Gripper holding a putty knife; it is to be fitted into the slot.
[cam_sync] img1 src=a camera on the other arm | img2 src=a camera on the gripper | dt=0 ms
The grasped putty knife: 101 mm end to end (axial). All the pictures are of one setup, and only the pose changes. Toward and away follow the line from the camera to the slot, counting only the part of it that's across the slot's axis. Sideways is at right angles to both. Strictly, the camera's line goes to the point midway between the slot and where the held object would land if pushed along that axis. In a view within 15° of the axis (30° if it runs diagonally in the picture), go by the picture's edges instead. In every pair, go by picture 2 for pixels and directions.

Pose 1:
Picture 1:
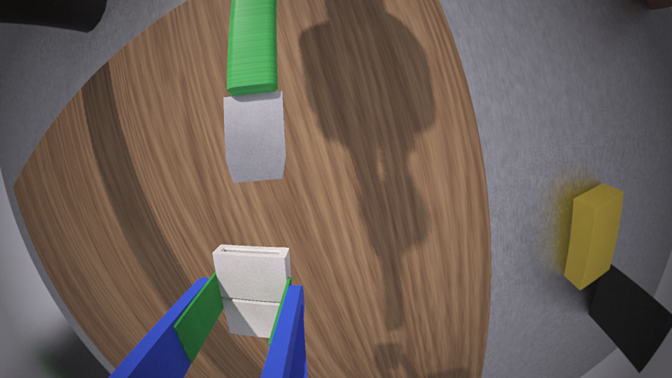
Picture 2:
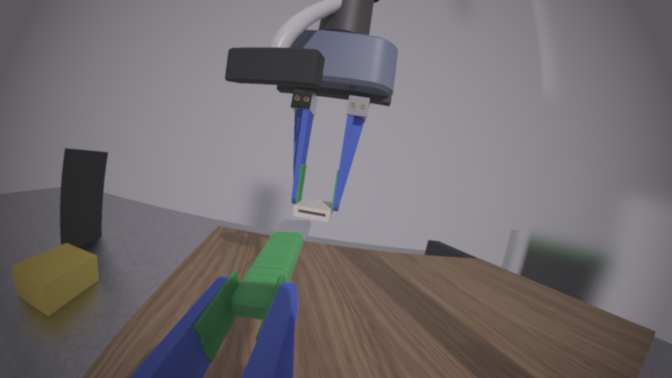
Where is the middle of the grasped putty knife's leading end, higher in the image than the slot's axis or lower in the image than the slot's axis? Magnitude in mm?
Higher, 0.5 mm

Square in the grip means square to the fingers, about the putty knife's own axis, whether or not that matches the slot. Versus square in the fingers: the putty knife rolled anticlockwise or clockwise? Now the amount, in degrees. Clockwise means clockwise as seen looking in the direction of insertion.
0°

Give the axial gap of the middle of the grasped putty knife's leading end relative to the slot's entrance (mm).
27.3 mm

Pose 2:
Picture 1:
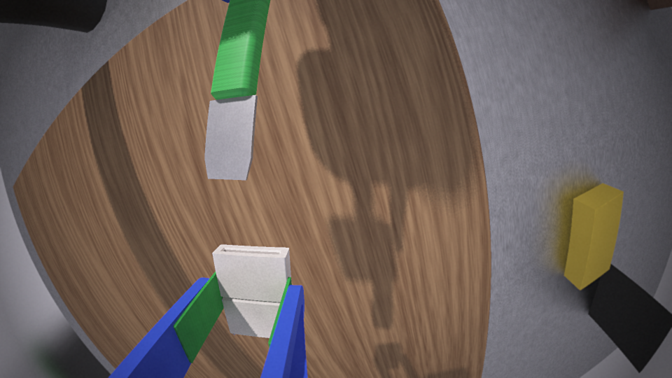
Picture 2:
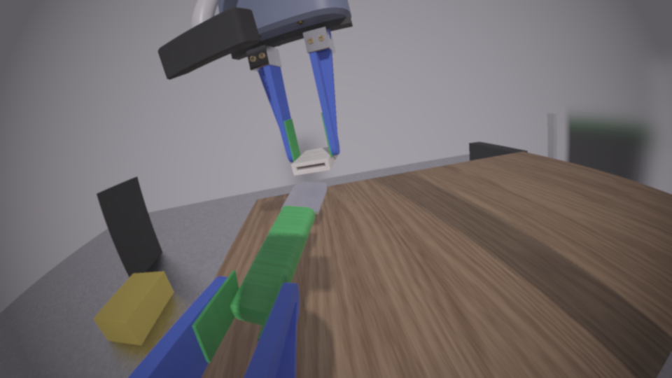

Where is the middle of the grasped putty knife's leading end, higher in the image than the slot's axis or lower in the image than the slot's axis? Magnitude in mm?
Lower, 1.3 mm

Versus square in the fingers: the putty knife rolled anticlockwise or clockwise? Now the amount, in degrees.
Anticlockwise, 2°

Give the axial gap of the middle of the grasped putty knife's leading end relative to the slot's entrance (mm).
27.4 mm

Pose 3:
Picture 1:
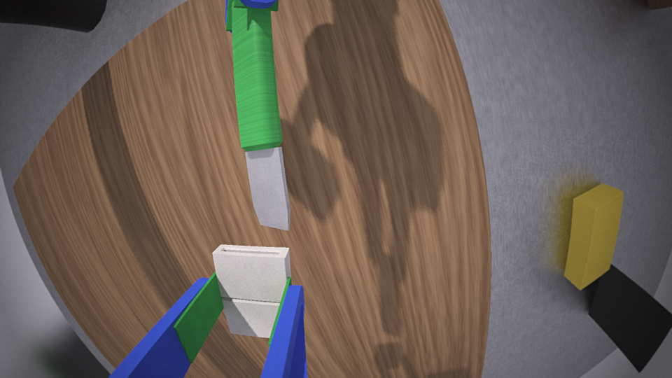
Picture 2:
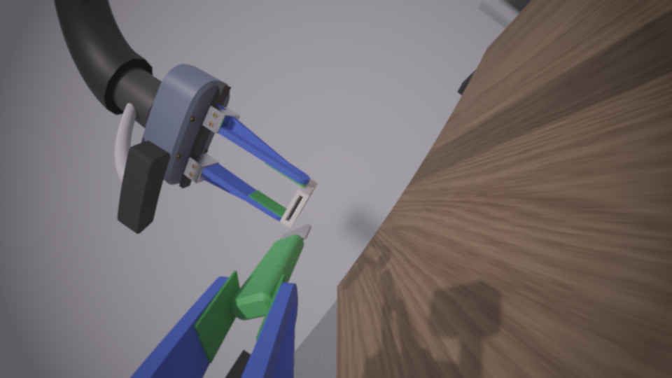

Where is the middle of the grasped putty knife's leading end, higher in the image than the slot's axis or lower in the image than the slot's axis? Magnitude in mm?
Lower, 11.8 mm

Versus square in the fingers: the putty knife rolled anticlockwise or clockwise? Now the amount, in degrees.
Anticlockwise, 22°

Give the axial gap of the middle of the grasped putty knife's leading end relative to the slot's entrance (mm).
6.5 mm

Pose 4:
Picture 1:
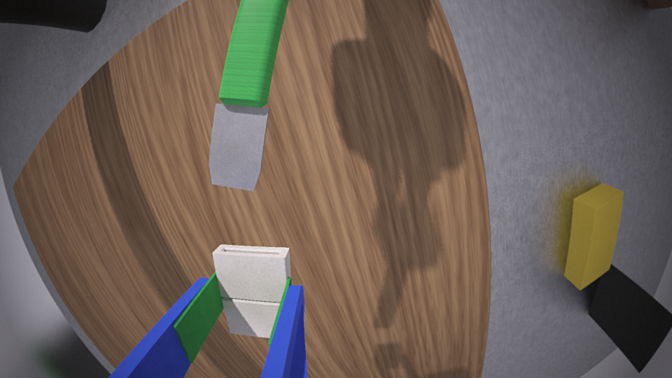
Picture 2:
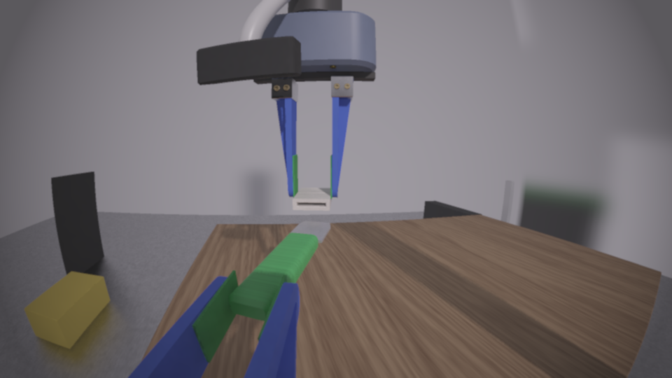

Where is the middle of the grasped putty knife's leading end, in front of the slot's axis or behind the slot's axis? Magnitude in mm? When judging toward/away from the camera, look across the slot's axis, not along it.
Behind, 3.0 mm

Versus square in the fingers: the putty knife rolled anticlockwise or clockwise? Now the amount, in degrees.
0°

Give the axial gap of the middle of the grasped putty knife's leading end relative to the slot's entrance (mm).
23.8 mm

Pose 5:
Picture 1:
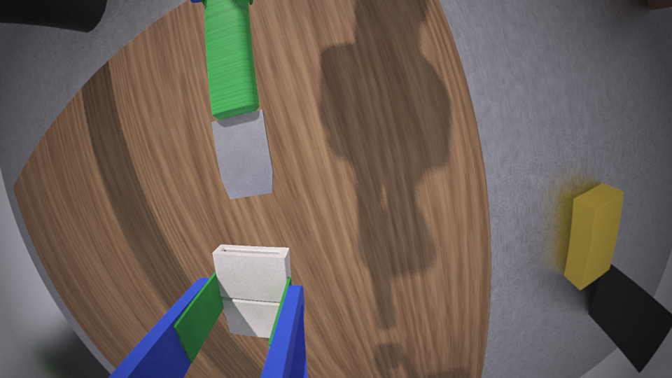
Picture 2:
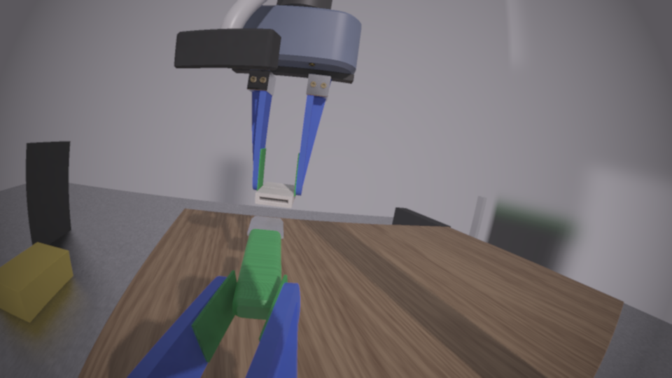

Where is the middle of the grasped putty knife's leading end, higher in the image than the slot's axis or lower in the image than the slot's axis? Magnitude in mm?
Lower, 7.1 mm

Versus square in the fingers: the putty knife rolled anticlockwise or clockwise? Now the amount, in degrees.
Clockwise, 9°

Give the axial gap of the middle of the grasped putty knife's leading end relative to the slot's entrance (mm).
20.2 mm

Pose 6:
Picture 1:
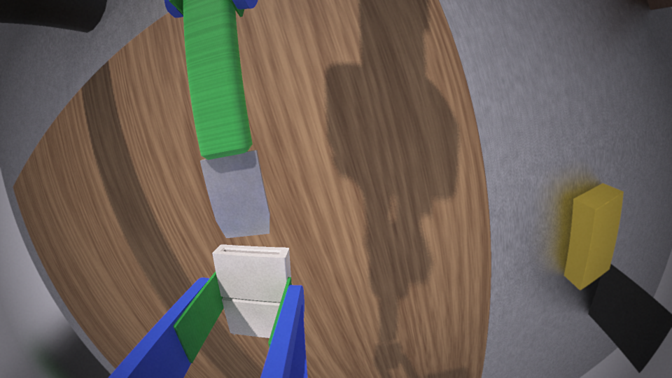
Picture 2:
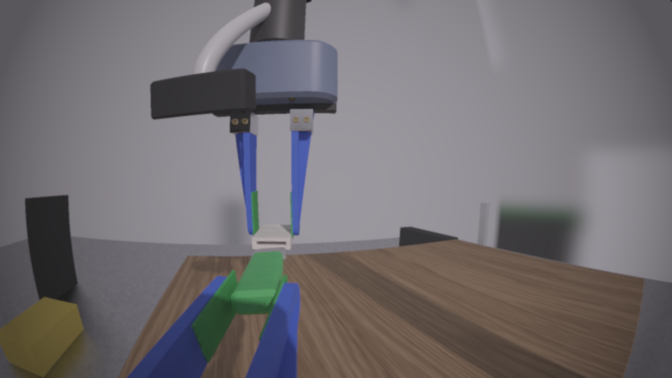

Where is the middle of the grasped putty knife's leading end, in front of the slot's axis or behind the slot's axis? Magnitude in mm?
Behind, 0.9 mm

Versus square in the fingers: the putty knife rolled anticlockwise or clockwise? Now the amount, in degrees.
Anticlockwise, 5°

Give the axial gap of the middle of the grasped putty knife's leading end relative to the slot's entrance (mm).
5.7 mm
